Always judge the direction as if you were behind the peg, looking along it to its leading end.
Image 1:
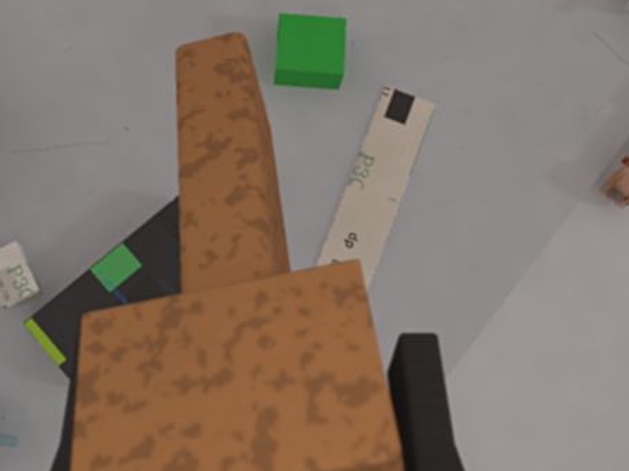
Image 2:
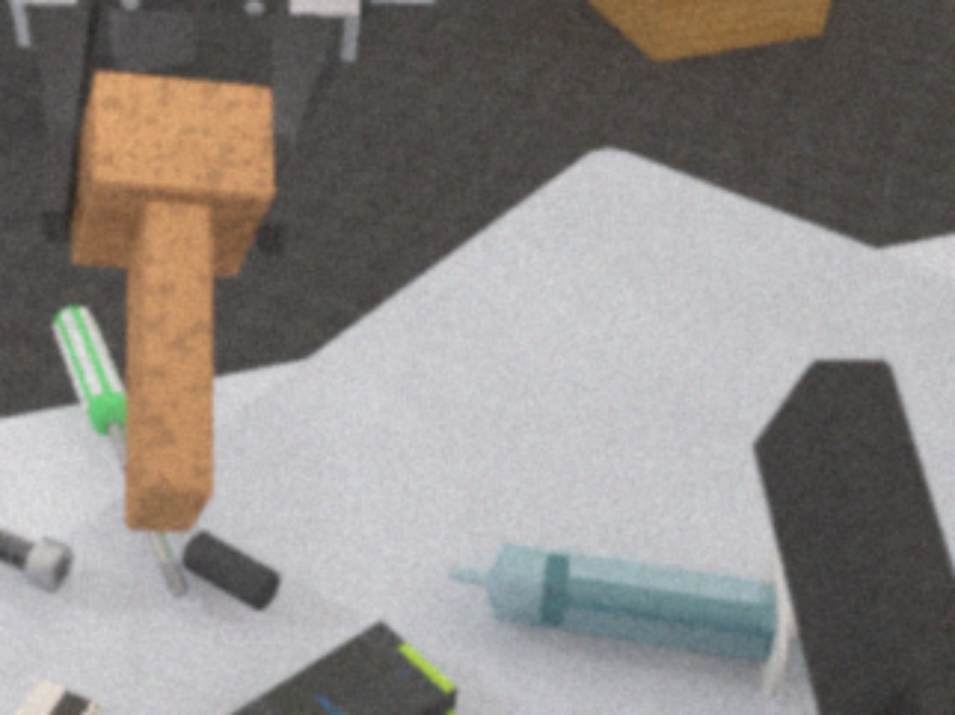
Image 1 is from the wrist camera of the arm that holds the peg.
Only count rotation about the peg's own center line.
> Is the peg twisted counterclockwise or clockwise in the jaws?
Counterclockwise
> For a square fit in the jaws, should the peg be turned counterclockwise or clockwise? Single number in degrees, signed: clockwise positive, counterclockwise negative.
12
